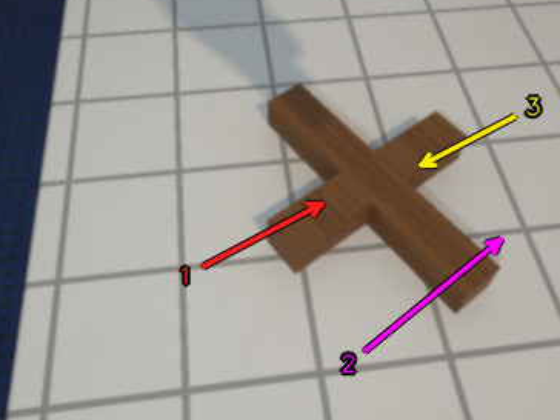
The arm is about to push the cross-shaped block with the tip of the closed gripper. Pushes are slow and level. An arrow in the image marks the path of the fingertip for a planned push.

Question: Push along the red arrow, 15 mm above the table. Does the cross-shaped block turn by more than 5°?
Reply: No.
